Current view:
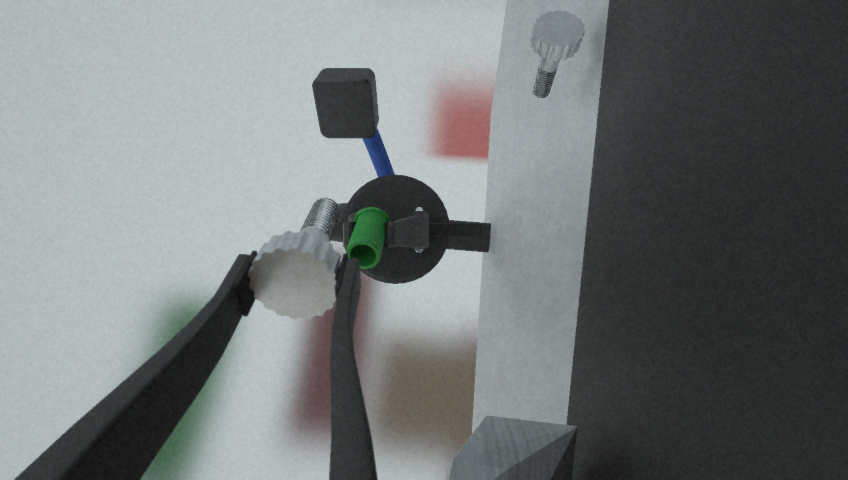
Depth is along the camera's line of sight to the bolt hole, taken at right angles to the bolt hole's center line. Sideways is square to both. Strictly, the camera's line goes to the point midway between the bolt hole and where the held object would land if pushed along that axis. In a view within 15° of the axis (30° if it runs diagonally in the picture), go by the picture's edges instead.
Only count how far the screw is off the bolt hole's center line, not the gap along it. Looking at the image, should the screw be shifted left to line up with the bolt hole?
No

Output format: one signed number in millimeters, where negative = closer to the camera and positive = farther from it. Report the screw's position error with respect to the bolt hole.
-21.3

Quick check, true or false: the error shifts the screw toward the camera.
True

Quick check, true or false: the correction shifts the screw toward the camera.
False

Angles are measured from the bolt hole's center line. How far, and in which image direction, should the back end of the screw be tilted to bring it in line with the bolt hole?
2° to the left

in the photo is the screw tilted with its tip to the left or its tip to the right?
left

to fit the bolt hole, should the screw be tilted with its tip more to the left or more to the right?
right
